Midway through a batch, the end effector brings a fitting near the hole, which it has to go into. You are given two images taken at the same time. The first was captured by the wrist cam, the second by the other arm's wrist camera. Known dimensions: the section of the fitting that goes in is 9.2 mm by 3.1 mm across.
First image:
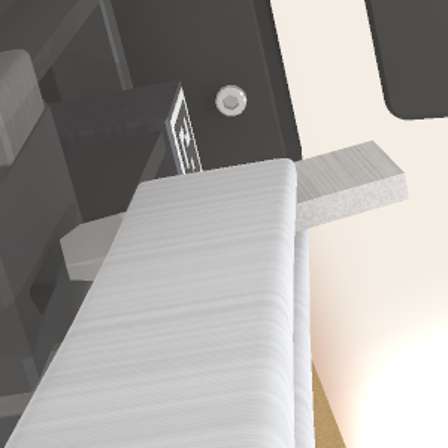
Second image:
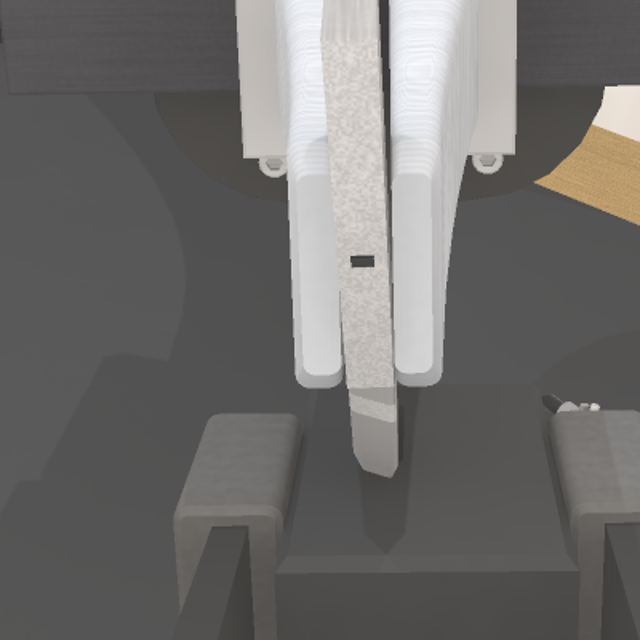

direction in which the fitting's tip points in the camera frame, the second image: [0.03, 0.83, 0.55]
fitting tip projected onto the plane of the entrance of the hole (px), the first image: (54, 263)
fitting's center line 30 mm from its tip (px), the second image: (355, 82)
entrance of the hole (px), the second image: (380, 432)
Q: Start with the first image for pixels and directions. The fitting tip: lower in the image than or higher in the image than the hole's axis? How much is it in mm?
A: higher, 1.8 mm
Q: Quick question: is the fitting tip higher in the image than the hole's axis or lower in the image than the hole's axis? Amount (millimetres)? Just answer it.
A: higher, 1.8 mm
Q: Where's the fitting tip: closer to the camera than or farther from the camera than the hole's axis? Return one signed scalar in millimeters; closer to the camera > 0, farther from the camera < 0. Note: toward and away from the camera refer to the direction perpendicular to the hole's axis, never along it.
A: -4.0
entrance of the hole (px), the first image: (45, 283)
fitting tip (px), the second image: (377, 445)
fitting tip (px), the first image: (65, 261)
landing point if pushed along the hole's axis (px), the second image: (377, 459)
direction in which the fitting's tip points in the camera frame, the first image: [-0.94, 0.26, -0.22]
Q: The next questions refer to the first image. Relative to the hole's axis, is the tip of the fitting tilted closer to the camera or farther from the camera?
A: closer
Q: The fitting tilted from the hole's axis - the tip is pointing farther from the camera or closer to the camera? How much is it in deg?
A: closer, 17 deg
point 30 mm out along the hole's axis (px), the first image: (345, 234)
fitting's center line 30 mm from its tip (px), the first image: (343, 182)
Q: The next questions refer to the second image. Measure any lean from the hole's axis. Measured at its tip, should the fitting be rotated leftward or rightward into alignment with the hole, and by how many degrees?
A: Leftward, 2°
